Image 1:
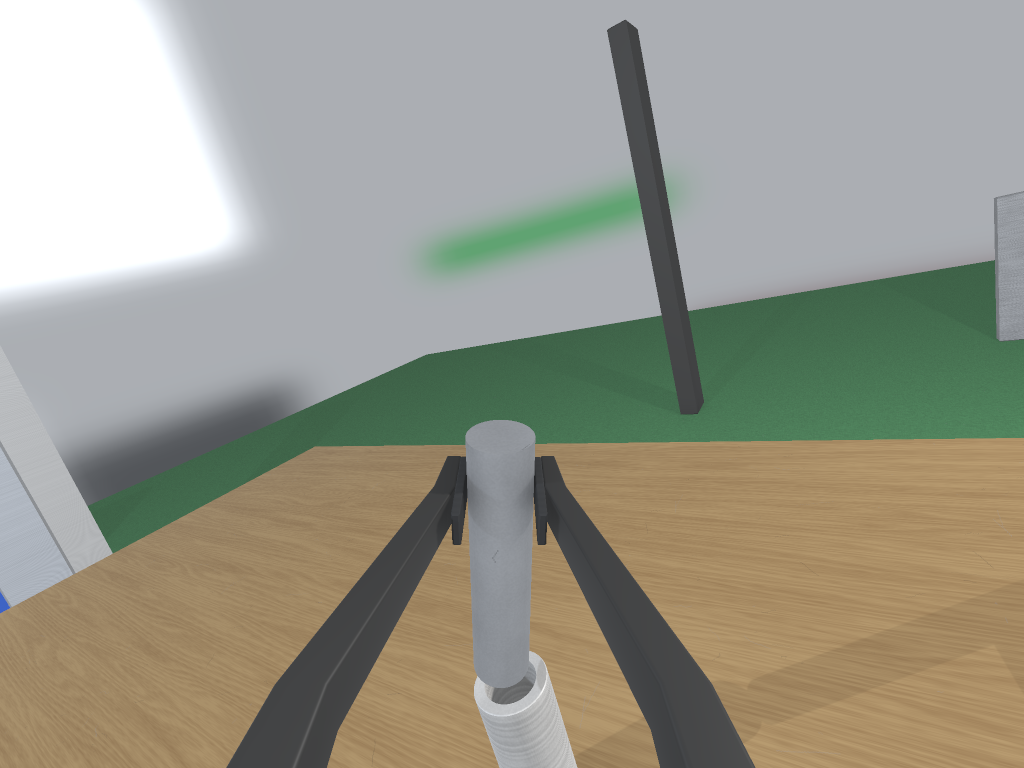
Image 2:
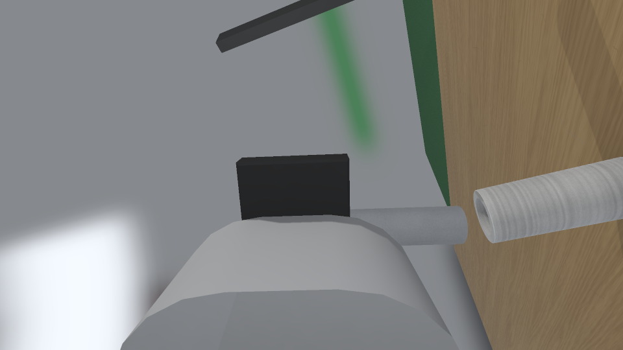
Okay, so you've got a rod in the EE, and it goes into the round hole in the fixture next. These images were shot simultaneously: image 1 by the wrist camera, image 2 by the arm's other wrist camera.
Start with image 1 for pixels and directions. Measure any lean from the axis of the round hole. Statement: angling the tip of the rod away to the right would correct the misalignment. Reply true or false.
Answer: true

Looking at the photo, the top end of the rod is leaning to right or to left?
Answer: right

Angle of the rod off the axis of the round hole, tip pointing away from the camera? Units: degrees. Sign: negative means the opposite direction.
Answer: 12.9

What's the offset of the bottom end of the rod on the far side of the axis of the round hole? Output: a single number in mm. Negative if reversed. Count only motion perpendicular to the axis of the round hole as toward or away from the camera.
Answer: -4.8

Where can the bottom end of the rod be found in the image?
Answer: (501,661)

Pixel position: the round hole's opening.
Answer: (510,679)

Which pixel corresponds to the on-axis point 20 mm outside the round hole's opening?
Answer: (496,639)

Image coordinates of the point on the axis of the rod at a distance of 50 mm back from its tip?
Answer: (500,559)

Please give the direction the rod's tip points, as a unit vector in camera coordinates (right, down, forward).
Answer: [-0.01, 0.92, 0.39]

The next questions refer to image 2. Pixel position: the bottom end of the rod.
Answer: (459,224)

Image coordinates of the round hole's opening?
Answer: (483,216)

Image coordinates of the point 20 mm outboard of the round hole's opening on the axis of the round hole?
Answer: (446,224)

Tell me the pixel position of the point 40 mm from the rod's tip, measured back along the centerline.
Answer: (387,226)

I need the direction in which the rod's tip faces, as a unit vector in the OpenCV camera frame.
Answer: [1.00, -0.04, -0.03]

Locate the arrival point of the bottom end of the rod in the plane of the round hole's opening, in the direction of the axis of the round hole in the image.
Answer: (486,219)

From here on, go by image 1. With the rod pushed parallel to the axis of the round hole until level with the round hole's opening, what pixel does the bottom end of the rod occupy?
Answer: (511,690)
